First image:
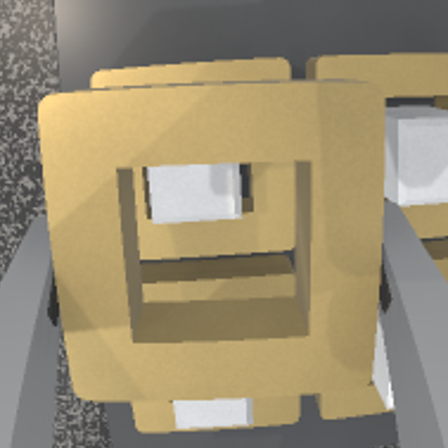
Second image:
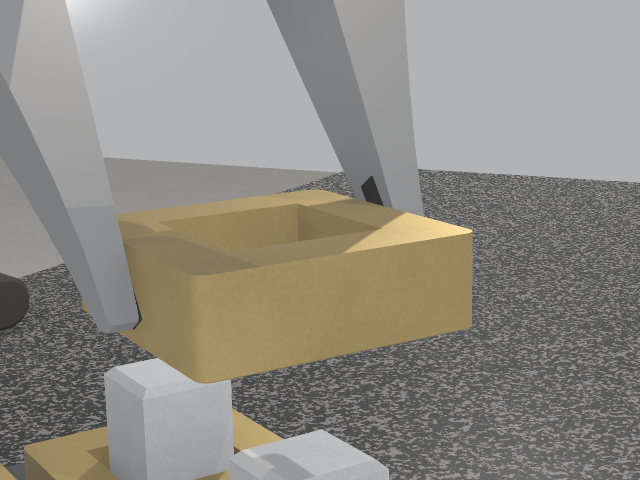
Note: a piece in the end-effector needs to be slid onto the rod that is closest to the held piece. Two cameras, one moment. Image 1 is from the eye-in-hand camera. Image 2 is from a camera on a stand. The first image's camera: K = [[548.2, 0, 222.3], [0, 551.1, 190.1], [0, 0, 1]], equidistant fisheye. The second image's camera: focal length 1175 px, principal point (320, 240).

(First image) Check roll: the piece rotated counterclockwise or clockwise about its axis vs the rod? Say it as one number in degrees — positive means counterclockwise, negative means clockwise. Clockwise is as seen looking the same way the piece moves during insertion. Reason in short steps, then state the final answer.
Across its leading end, its midline runs from (76, 231) to (355, 220)
Matched to the rod, that would run from (77, 235) to (355, 216)
So it's rolled about 2° clockwise
So: -2

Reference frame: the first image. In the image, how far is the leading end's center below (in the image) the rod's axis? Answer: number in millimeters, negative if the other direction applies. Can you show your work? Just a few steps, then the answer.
Leading end at (216, 226), rod at (193, 178)
Gap along the axis ≈ 29.6 mm
Pushed straight on, it lands at (215, 194)
Its miss has a component of 16.4 px down in the image
Scale that way ≈ 3.76 px/mm
Offset = 16.4 / 3.76 = 4.4 mm
So: 4.4
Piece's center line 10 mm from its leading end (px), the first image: (216, 241)
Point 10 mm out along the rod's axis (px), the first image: (192, 186)
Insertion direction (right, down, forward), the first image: [-0.02, -0.22, 0.98]
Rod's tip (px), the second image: (307, 454)
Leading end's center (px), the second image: (269, 317)
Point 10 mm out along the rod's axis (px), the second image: (306, 409)
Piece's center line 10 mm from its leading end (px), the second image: (268, 269)
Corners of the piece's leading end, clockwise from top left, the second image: (78, 307), (319, 267), (478, 327), (200, 386)
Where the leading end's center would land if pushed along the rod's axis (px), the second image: (274, 453)

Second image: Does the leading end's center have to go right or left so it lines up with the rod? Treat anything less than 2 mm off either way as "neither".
Right

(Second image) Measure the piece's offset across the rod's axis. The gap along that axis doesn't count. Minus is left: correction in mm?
6.9 mm
